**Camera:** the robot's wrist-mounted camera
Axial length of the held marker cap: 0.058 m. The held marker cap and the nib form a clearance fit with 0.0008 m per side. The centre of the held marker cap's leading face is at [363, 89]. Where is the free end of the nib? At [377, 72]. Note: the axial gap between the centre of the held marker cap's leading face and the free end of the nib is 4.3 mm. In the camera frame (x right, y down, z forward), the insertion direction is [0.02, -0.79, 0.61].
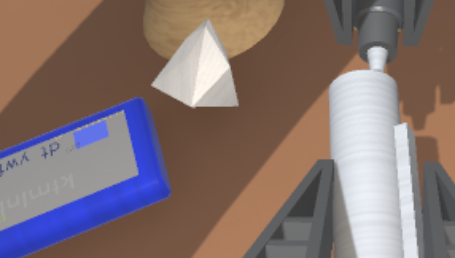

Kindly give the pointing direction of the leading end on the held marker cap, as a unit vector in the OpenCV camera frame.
[-0.05, -0.79, 0.61]

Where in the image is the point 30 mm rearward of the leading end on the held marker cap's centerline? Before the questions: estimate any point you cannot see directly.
[370, 225]

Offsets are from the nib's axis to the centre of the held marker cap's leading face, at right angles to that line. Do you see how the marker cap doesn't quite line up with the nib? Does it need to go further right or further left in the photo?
It needs to go further right.

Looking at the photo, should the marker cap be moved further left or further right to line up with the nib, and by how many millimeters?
Further right, 2.7 mm
